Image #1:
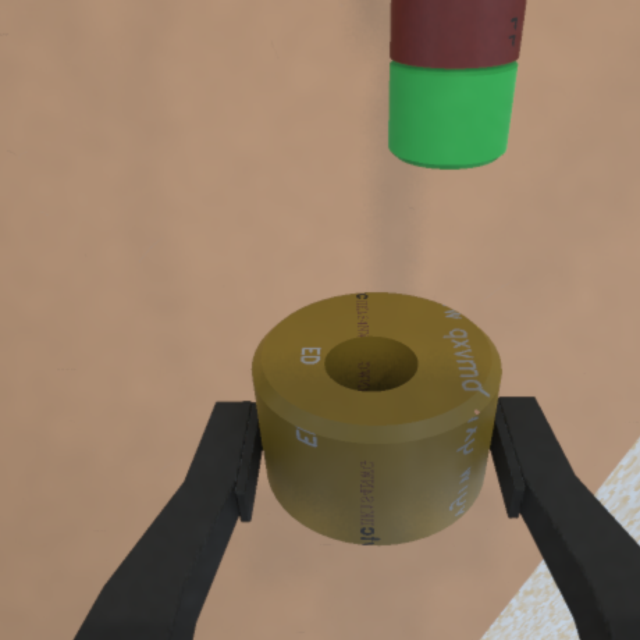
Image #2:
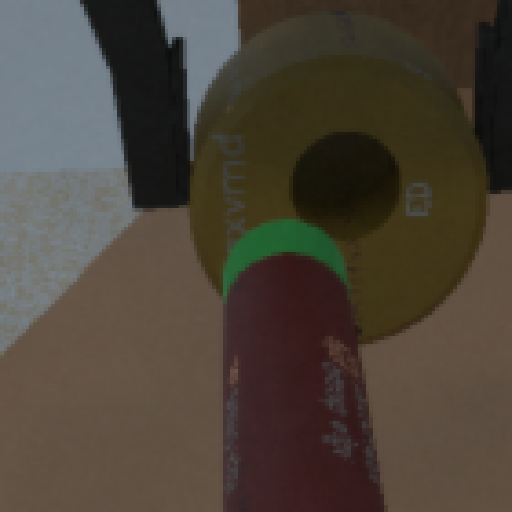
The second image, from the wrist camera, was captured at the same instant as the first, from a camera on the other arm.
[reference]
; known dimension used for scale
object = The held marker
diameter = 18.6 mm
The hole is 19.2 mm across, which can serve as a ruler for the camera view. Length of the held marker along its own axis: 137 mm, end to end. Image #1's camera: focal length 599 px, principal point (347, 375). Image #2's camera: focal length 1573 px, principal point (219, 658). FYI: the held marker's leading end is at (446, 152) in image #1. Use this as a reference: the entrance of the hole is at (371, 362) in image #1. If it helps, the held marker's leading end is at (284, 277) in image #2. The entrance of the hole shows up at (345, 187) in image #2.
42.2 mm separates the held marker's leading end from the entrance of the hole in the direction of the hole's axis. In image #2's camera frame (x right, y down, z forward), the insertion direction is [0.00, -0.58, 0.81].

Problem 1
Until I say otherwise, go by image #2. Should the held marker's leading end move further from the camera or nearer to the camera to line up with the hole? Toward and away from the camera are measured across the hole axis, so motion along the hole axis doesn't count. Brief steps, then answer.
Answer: Image #2: leading end at (284, 277), hole at (345, 187)
Image #1: leading end at (446, 152), hole at (371, 362)
Let g be the gap along the axis, d the offset away from image #2's camera, and s the offset to the right in image #2
s ≈ -11.6 mm
In image #2 it looks 10.9 mm out along the axis: 0.33 g + 0.94 d + 0.06 s = 10.9
In image #1 it looks 33.5 mm out along the axis: 0.81 g + 0.58 d - 0.09 s = 33.5
Solving: g = 41.7 mm, d = -2.3 mm
Final answer: further
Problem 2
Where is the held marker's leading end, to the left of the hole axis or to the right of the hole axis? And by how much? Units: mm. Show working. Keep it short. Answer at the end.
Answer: Leading end at (284, 277), hole at (345, 187)
Gap along the axis ≈ 42.2 mm
Pushed straight in, it lands at (276, 182)
Its miss has a component of 67.8 px to the left
Scale that way ≈ 5.83 px/mm
Offset = 67.8 / 5.83 = 11.6 mm
Final answer: left, 11.6 mm
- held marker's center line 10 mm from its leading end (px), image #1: (451, 83)
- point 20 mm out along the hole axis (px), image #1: (371, 274)
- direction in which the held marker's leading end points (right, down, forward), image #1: [0.02, 0.79, 0.61]
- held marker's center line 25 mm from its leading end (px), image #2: (290, 348)
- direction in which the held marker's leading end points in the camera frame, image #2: [0.00, -0.58, 0.81]
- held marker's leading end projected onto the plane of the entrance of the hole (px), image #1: (430, 365)
